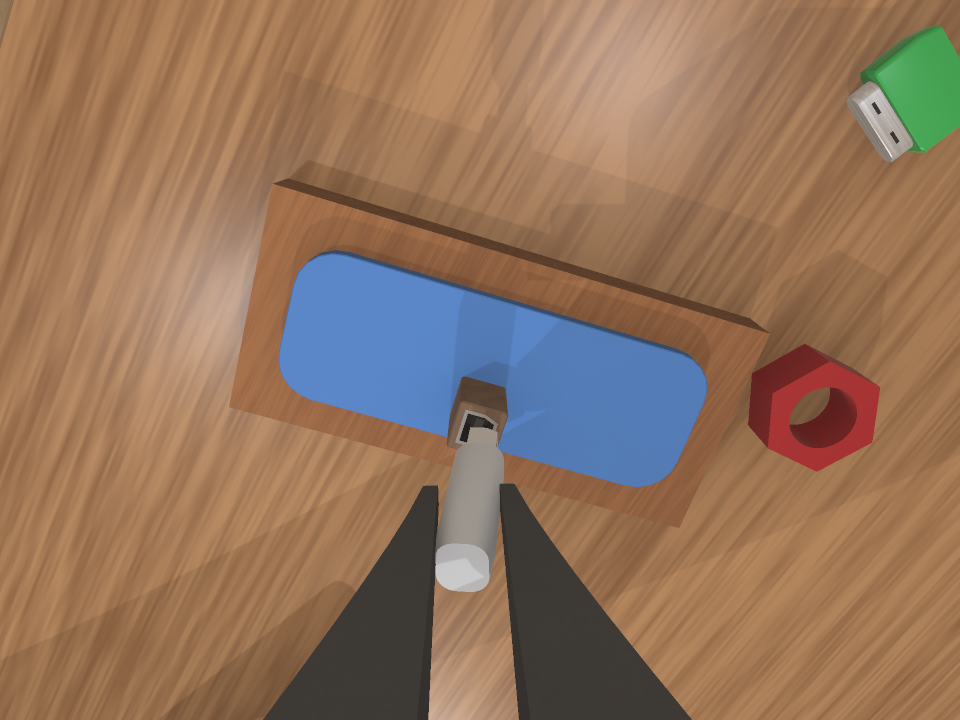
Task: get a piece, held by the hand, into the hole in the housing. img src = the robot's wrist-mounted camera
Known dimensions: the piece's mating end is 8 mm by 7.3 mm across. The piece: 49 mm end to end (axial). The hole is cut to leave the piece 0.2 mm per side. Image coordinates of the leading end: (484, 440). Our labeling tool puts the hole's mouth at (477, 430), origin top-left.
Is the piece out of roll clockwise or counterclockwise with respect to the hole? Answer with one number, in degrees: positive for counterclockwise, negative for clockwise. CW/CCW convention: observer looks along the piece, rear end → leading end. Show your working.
Across its leading end, its midline runs from (470, 439) to (497, 440)
Matched to the hole, that would run from (471, 436) to (497, 443)
So it's rolled about 18° counterclockwise
Final answer: 18
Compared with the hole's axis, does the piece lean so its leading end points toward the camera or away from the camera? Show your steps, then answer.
If it were straight, the piece would be seen about 27° from end-on
It's seen about 33° from end-on
Its rear end leans 33 - 27 = 6° away from the camera, so its leading end points toward the camera
Final answer: toward
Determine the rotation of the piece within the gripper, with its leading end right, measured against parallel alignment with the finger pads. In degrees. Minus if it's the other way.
7
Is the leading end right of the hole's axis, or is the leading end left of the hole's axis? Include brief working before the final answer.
Leading end at (484, 440), hole at (477, 430)
Gap along the axis ≈ 2.0 mm
Pushed straight in, it lands at (484, 436)
Its miss has a component of 7.0 px right
Scale that way ≈ 3.69 px/mm
Offset = 7.0 / 3.69 = 1.9 mm
Final answer: right
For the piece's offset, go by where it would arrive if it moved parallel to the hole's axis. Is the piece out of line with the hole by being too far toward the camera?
No
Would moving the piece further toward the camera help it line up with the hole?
Yes
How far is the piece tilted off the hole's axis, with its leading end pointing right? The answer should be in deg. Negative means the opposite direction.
6
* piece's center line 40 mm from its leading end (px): (467, 539)
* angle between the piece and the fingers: 10 deg
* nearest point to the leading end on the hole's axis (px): (477, 434)
